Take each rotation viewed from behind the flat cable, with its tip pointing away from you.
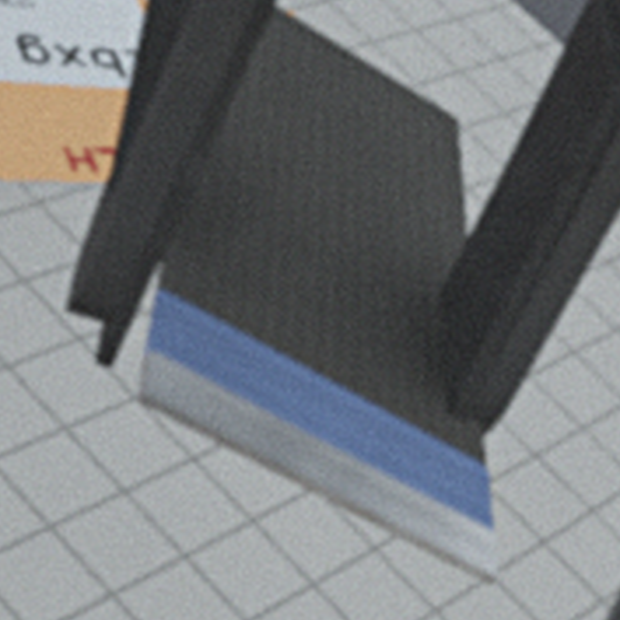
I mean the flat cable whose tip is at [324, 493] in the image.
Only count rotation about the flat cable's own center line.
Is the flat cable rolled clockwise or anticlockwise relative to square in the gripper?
anticlockwise
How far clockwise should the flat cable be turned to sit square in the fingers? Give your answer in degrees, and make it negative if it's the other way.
13
